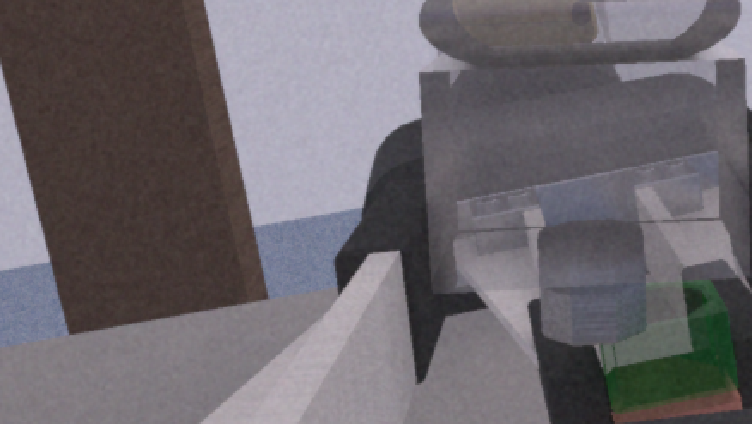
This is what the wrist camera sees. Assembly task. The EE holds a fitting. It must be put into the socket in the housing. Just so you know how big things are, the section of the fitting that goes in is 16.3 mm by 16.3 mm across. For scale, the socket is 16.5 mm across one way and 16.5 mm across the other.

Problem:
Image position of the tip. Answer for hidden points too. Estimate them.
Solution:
[594, 327]

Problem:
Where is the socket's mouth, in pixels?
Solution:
[656, 302]

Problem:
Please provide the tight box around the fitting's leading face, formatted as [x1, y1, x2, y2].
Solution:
[544, 310, 644, 345]

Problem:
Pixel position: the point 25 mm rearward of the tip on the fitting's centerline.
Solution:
[587, 171]

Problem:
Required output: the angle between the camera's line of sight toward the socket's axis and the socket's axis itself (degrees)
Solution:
70

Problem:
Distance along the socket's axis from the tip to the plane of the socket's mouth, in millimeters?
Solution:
1.1 mm

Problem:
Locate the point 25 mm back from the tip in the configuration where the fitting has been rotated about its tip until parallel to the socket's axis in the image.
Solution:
[568, 174]

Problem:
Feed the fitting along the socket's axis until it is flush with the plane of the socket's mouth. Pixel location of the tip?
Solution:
[595, 333]

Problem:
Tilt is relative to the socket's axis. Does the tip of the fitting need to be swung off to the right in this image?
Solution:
Yes.

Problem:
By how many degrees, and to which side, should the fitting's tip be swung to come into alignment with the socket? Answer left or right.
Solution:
7 degrees, right

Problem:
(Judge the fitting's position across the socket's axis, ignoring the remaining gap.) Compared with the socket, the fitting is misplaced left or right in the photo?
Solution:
Left

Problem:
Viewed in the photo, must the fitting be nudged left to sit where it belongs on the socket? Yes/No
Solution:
No

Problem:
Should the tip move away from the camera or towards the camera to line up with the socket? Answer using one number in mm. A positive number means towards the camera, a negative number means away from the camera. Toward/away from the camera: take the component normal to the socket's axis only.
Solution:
-9.4

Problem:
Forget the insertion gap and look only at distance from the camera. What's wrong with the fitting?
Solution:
Too close to the camera.
